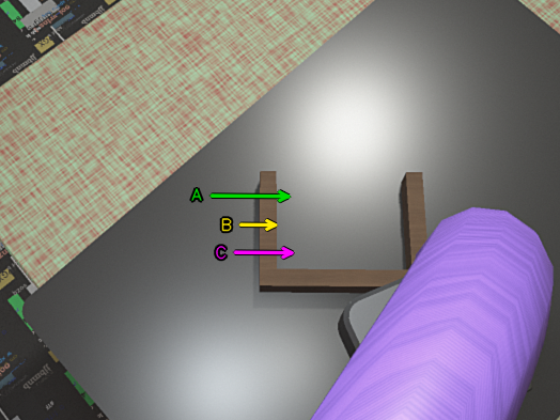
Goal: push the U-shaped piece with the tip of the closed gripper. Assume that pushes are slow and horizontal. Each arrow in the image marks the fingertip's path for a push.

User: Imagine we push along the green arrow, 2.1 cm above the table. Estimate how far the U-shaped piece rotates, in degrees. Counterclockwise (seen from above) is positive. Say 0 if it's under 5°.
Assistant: -10

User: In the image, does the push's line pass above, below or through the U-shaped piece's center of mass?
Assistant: Above it

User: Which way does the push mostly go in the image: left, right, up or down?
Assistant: right
